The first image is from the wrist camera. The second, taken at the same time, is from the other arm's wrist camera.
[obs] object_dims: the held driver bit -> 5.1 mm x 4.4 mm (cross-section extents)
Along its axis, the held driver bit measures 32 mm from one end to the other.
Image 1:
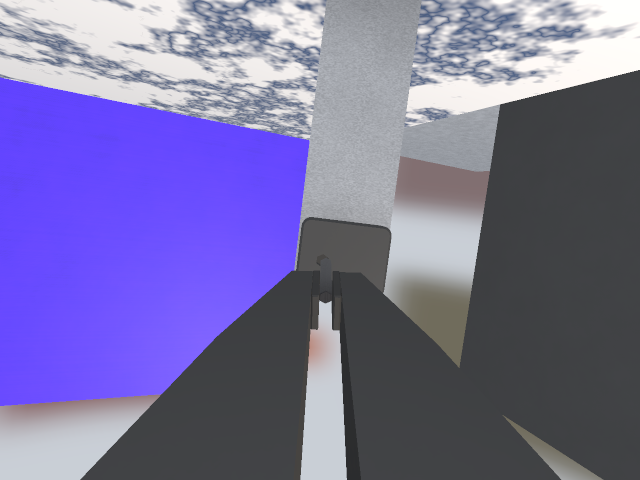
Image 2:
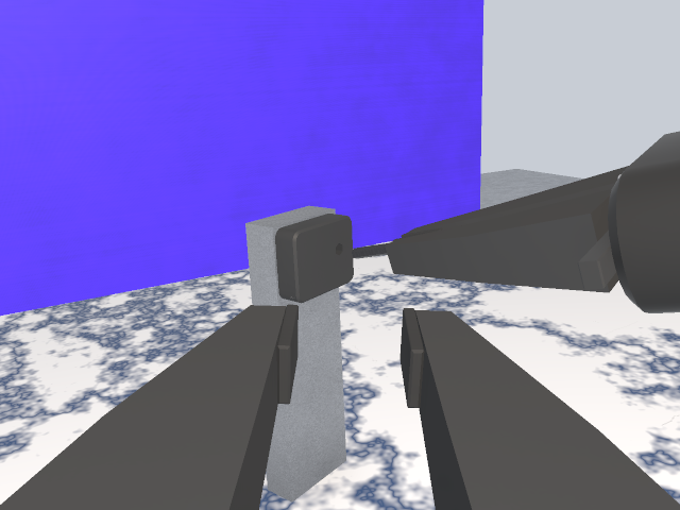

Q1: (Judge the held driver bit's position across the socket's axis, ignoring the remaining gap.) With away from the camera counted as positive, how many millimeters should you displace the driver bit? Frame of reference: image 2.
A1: 1 mm
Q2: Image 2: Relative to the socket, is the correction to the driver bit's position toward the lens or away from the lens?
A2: Away from the lens
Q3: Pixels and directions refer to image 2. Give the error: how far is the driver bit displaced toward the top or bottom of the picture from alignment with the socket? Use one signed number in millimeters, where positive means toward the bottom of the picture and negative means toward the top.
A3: +1 mm
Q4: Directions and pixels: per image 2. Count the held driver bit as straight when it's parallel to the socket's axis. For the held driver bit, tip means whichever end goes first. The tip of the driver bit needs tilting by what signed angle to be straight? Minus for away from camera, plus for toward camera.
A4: +4°
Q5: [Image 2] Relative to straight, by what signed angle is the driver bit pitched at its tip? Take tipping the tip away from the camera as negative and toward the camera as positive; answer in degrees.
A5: -4°
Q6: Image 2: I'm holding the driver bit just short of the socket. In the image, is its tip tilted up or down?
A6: Down
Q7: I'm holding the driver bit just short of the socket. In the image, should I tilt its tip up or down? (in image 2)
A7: Up
